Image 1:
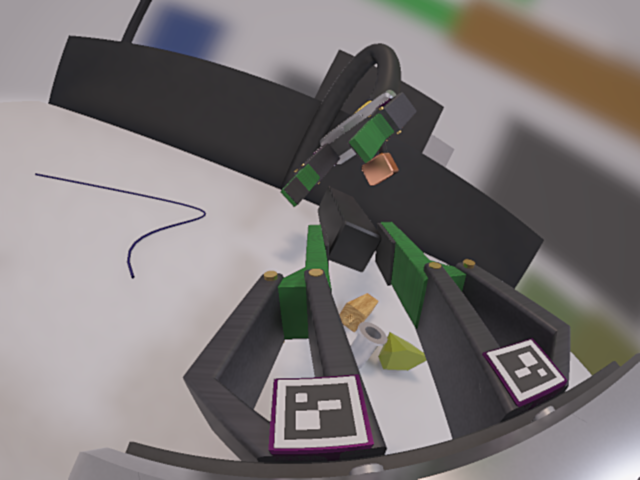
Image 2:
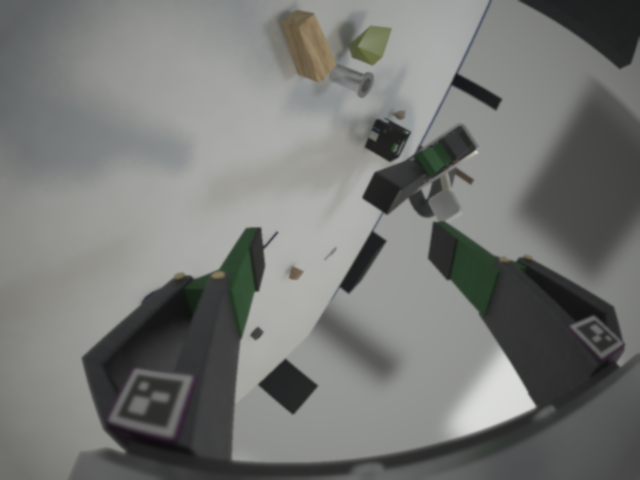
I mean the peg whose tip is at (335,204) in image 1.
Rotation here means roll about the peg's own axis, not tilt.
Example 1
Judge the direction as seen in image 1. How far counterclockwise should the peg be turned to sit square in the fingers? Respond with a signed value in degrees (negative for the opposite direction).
25
